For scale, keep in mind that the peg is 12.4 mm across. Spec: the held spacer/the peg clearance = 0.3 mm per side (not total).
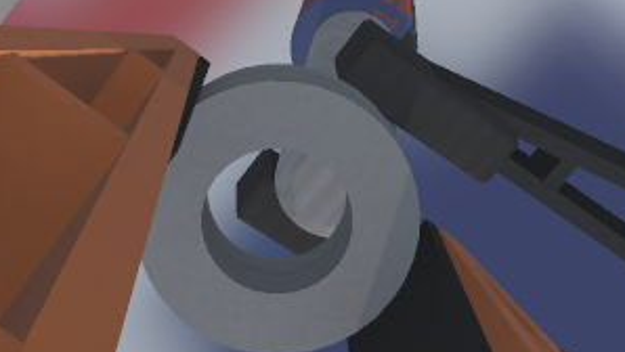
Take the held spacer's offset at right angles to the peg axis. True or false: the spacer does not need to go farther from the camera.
False
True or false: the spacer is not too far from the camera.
True
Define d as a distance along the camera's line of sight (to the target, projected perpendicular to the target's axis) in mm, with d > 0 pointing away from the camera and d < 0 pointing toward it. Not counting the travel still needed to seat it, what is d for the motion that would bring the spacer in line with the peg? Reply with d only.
1.4
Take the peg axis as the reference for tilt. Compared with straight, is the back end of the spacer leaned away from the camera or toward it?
Toward the camera
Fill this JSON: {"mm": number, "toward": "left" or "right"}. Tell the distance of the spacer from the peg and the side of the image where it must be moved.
{"mm": 5.4, "toward": "right"}
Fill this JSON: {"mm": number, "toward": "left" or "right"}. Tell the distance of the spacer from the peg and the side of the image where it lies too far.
{"mm": 5.4, "toward": "left"}
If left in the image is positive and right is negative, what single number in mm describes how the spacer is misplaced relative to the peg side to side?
+5.4 mm
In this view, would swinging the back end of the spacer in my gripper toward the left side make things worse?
No
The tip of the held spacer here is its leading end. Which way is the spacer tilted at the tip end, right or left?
Left
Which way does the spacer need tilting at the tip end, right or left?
Right
